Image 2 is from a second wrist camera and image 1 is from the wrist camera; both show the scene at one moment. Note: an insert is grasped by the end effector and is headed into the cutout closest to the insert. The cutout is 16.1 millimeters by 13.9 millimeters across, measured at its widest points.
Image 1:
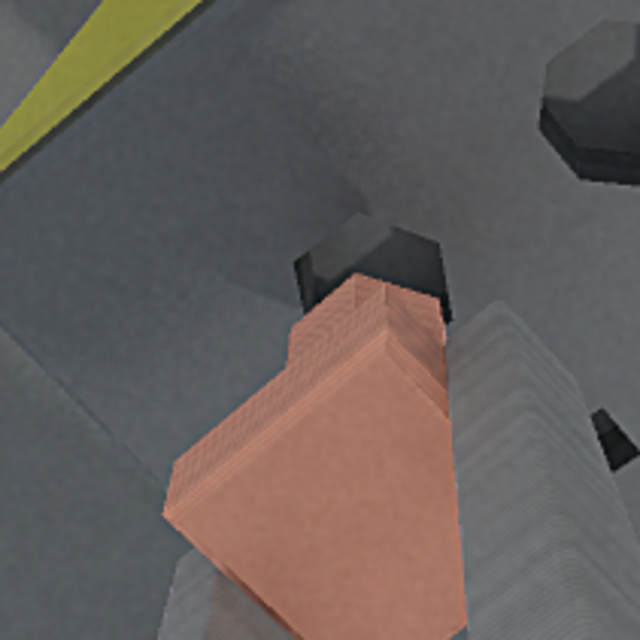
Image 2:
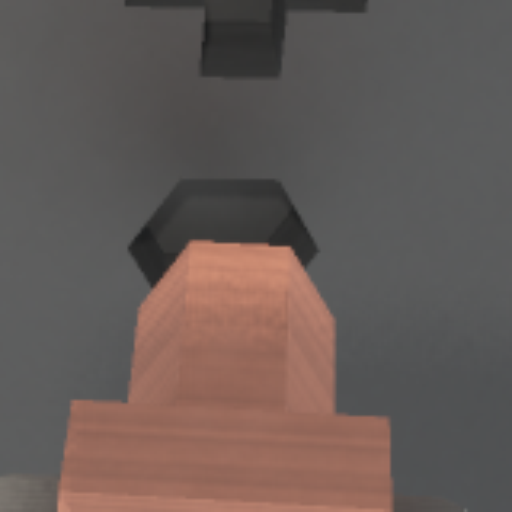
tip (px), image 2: (236, 313)
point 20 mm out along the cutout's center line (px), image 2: (243, 409)
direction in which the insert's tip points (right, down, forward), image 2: [0.02, -0.41, 0.91]
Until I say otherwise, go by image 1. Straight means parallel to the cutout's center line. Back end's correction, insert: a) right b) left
b
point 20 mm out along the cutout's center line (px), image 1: (353, 390)
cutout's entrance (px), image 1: (373, 291)
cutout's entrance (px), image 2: (223, 249)
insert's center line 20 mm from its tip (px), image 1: (374, 447)
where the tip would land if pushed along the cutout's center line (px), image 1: (382, 303)
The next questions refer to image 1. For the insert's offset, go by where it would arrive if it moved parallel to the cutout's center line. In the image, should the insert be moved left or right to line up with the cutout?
Left
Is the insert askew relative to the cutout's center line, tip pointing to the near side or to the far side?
far side
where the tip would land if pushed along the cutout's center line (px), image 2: (226, 234)
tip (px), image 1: (373, 353)
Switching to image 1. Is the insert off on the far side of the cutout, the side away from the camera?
Yes
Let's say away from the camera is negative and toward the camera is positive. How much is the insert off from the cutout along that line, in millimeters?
-1 mm
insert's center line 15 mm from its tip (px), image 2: (228, 442)
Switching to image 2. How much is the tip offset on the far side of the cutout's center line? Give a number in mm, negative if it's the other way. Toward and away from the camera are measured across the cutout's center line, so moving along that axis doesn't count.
-1
